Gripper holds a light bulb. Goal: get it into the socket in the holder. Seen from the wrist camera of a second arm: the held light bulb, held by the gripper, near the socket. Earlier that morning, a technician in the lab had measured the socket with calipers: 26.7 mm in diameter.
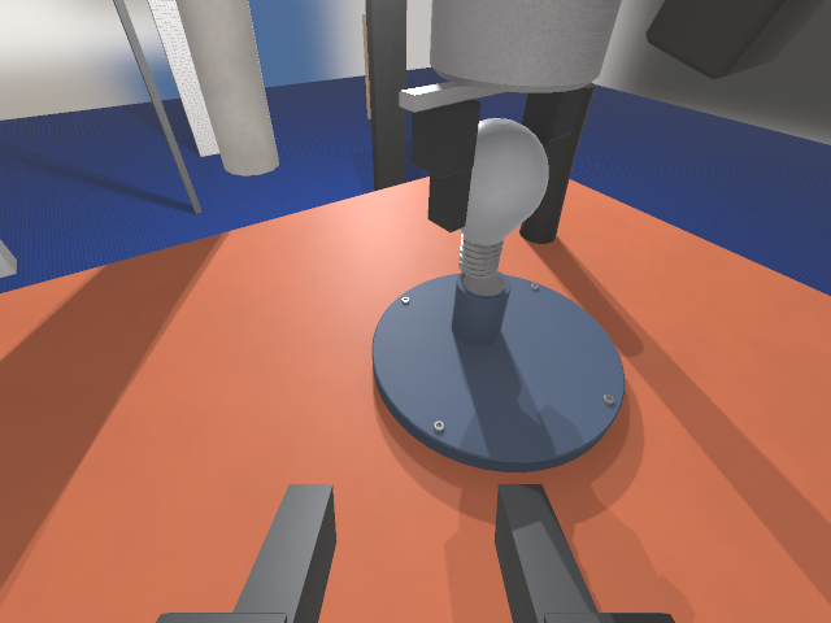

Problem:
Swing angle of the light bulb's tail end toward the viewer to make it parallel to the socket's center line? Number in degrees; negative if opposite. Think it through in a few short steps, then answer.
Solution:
If it were straight, the light bulb would be seen about 55° from end-on
It's seen about 55° from end-on
Its tail end leans 55 - 55 = 0°
=> 0

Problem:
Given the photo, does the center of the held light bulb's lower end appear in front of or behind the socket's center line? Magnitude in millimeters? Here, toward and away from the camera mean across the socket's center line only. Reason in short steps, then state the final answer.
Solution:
Leading end at x=477, y=267, socket at x=483, y=282
Gap along the axis ≈ 3.5 mm
Pushed straight in, it lands at x=477, y=272
Its miss has a component of 9.4 px away from the viewer
Scale that way ≈ 0.93 px/mm
Offset = 9.4 / 0.93 = 10.1 mm
=> Behind, 10.1 mm

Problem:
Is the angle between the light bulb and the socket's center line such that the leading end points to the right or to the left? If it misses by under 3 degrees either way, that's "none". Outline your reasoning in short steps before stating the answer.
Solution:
Leading end at x=477, y=267
50 mm back along its center line: x=489, y=194
If it were straight, that would be at x=489, y=194
The difference has a component of 0.0 px to the left
At about 1.81 px/mm, that's 0.0 / 1.81 = 0.0 mm
Its tail end leans asin(0.0 / 50) = 0° that way
=> none

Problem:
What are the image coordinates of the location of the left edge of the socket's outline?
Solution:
x=462, y=279

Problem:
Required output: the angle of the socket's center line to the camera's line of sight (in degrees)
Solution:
53 degrees

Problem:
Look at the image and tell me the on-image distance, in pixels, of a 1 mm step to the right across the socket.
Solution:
1.6

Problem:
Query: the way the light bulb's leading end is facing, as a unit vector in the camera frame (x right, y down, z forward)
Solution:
[-0.02, 0.74, 0.67]

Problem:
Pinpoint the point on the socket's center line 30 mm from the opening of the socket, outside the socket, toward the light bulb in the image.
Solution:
x=491, y=241
